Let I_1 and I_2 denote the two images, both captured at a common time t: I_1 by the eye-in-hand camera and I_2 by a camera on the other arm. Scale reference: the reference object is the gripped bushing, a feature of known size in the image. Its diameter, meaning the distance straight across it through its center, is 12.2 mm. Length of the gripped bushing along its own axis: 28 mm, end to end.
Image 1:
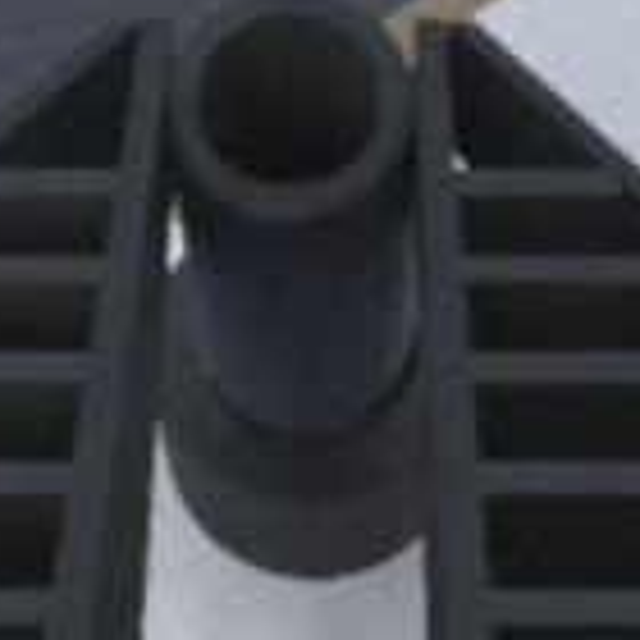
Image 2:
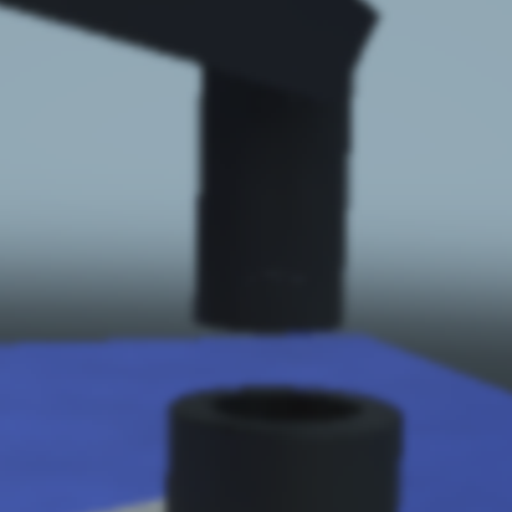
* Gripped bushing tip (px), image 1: (304, 324)
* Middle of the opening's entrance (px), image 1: (310, 341)
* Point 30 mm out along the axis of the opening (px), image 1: (295, 111)
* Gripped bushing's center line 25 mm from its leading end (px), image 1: (290, 125)
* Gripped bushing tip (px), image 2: (268, 322)
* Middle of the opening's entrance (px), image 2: (285, 406)
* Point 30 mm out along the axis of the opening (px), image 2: (300, 28)
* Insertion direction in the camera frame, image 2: [-0.03, 0.97, 0.23]
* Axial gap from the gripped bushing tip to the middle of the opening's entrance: 7 mm
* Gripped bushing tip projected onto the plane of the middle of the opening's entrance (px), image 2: (265, 406)
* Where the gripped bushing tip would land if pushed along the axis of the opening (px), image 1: (308, 369)

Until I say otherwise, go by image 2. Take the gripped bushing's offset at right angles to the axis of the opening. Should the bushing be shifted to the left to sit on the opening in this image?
No

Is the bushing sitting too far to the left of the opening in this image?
Yes

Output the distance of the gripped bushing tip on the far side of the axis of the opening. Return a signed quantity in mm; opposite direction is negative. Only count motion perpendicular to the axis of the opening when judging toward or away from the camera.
0
